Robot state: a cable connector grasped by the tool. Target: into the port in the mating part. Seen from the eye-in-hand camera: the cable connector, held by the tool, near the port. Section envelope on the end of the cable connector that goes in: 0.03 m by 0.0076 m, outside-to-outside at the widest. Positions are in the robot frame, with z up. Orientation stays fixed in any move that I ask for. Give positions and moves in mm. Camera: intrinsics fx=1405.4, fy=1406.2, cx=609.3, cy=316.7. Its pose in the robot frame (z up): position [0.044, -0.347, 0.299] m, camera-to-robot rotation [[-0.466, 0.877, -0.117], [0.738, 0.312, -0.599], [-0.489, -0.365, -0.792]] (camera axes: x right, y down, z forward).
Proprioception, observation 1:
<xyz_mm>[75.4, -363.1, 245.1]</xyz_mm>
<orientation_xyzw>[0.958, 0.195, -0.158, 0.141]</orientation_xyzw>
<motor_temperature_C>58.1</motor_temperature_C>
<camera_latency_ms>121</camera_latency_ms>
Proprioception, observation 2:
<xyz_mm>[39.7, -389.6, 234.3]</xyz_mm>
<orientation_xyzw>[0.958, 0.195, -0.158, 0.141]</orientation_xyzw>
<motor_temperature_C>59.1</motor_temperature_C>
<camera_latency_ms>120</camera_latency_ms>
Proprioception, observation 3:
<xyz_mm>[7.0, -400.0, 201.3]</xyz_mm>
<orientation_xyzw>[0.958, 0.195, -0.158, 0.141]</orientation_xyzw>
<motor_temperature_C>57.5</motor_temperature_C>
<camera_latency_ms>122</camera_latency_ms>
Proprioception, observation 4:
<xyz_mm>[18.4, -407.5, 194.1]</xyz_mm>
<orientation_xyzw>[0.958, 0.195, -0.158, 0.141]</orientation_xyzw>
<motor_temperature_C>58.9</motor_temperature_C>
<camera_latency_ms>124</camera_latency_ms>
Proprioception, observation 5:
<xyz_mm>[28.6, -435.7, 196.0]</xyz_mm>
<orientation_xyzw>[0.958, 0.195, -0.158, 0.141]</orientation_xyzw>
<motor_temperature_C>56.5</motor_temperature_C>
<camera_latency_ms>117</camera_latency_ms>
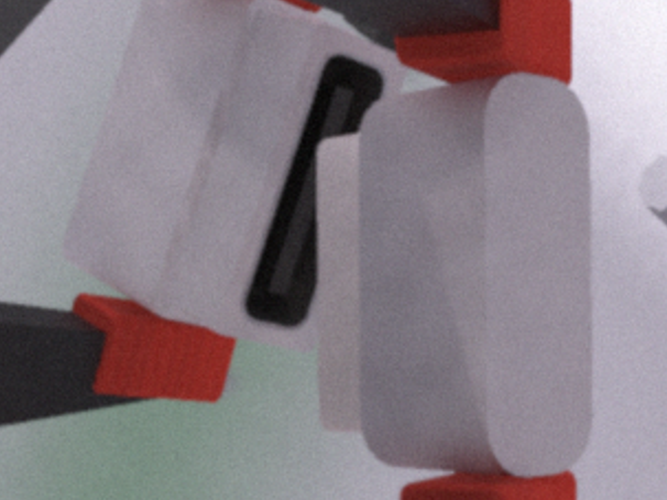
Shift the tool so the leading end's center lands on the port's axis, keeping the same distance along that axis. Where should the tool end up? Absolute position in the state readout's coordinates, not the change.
[20.7, -435.7, 195.6]
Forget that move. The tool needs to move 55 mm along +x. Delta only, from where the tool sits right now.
[55.0, 0.0, 0.0]
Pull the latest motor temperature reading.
56.5 C
